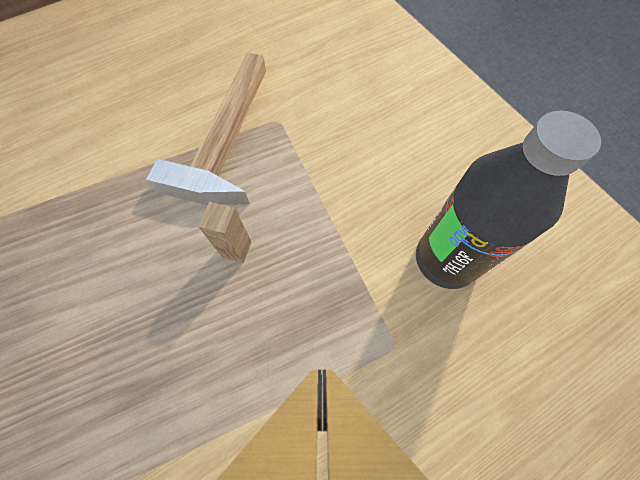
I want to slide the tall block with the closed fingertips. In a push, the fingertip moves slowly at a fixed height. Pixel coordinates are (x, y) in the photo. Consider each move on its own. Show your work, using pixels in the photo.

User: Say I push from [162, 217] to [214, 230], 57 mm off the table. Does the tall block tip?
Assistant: Center of mass: [228, 235]
The push is 57 mm up, and the edge of the base is 12 mm past the center of mass.
Tipping takes table friction over about 0.2, and most tables have more.
Answer: Yes

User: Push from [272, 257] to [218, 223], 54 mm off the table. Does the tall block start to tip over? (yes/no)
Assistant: Center of mass: [228, 235]
The push is 54 mm up, and the edge of the base is 12 mm past the center of mass.
Tipping takes table friction over about 0.2, and most tables have more.
Answer: yes

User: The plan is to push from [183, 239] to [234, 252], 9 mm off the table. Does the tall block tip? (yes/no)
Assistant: Center of mass: [228, 235]
The push is 9 mm up, and the edge of the base is 12 mm past the center of mass.
Tipping takes table friction over about 1.3, and most tables have less.
Answer: no
